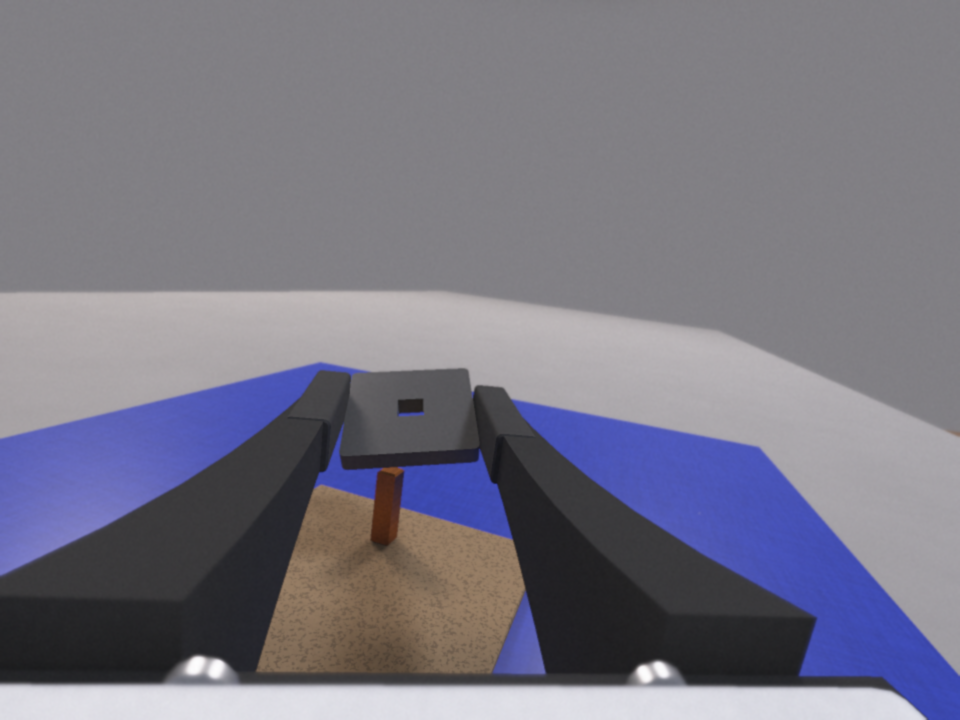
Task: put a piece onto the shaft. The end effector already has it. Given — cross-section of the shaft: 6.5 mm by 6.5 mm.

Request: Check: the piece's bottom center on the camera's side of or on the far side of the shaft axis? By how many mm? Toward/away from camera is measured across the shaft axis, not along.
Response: camera's side, 9.3 mm

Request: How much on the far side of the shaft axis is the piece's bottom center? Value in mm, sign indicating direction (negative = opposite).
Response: -9.3

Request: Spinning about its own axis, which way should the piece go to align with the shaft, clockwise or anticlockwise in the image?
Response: It should go clockwise.

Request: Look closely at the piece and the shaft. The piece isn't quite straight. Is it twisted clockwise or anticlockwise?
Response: anticlockwise

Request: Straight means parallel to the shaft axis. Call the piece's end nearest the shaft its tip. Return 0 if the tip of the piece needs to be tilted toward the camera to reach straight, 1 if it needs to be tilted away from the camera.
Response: 0

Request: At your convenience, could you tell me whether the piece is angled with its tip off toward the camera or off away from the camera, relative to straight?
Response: Away

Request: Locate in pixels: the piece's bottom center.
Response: (411, 421)

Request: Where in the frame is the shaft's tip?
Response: (391, 469)

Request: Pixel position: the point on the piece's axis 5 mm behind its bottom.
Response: (410, 408)

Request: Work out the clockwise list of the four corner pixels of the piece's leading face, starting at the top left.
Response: (354, 386), (468, 381), (479, 463), (340, 471)

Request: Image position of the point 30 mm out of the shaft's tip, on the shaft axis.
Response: (400, 378)

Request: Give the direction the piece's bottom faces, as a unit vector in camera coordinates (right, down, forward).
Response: [-0.02, 0.82, 0.56]

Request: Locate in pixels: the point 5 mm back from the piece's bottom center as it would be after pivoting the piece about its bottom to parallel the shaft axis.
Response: (413, 405)

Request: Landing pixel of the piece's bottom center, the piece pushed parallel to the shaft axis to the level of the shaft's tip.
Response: (404, 482)

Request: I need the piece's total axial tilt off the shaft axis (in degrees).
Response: 25°
